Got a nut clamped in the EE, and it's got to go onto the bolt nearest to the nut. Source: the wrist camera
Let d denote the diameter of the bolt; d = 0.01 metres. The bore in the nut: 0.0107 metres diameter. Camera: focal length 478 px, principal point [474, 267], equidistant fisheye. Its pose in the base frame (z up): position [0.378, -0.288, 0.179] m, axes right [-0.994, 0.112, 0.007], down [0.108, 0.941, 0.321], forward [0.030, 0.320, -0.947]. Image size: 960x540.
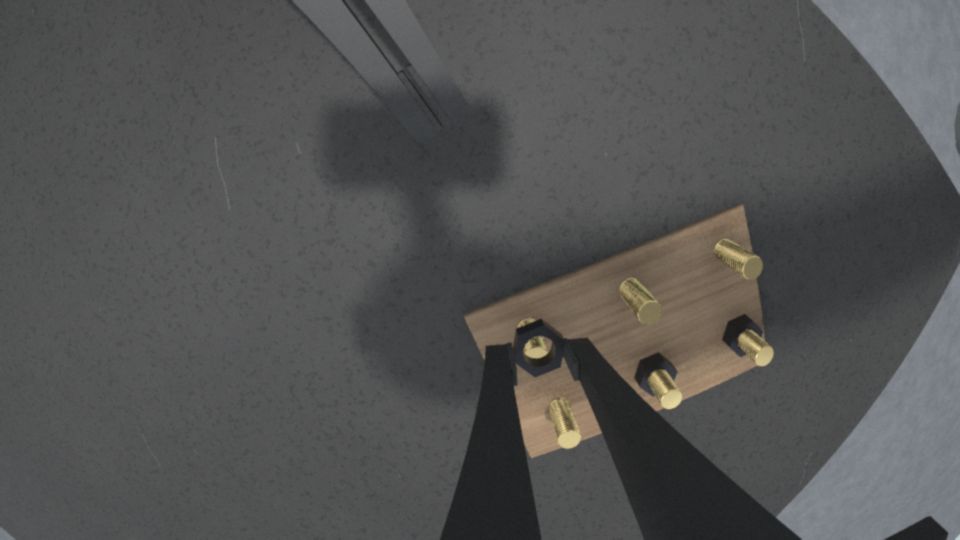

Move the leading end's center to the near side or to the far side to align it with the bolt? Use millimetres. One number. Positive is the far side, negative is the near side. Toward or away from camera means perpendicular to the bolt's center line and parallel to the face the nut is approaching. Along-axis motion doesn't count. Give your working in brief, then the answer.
Leading end at [536, 343], bolt at [536, 358]
Gap along the axis ≈ 6.2 mm
Pushed straight on, it lands at [534, 335]
Its miss has a component of 22.4 px to the near side
Scale that way ≈ 2.41 px/mm
Offset = 22.4 / 2.41 = 9.3 mm
=> 9.3

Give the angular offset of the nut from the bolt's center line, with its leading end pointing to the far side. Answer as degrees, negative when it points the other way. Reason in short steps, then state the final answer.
Leading end at [536, 343]
10 mm back along its center line: [540, 353]
If it were straight, that would be at [540, 358]
The difference has a component of 4.4 px to the near side
At about 2.63 px/mm, that's 4.4 / 2.63 = 1.7 mm
Its back end leans asin(1.7 / 10) = 10° that way, so its leading end points to the far side
=> 10

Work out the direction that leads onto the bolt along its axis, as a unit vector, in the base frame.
[0.00, 0.00, -1.00]

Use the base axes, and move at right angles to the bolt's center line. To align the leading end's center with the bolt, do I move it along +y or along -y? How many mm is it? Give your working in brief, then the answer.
Move right ≈ -1.5 mm, along [-0.99, -0.16, 0.00]
Move to the far side ≈ 9.3 mm, along [-0.16, 0.99, 0.00]
y: -1.5 × -0.16 + 9.3 × 0.99 = 9.4 mm
=> 9.4 mm +y

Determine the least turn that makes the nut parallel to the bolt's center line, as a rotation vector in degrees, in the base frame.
[-10, 0, 0]

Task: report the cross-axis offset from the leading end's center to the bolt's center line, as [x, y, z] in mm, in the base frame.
[0.0, 9.4, 0.0]

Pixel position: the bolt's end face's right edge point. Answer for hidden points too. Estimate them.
[548, 355]

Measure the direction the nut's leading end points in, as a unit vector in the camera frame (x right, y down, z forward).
[0.01, -0.16, 0.99]
